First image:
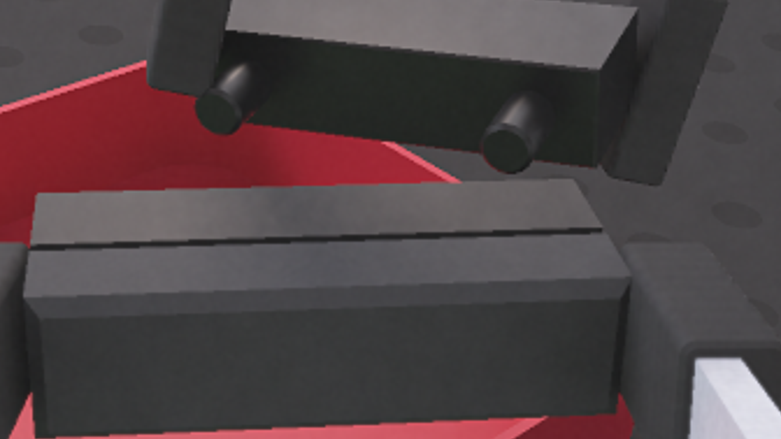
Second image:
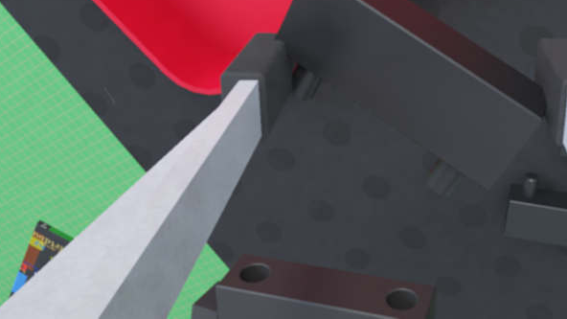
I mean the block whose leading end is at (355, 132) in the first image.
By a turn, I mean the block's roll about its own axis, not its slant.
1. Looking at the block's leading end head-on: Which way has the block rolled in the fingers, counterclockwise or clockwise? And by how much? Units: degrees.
20 degrees counterclockwise

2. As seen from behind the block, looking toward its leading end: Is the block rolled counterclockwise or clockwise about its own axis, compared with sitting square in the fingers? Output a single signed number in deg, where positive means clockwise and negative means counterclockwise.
20

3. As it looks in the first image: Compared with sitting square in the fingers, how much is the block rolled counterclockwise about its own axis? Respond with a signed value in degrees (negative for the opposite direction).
20

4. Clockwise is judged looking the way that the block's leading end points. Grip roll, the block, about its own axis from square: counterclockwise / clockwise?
clockwise

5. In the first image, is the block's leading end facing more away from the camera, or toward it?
toward
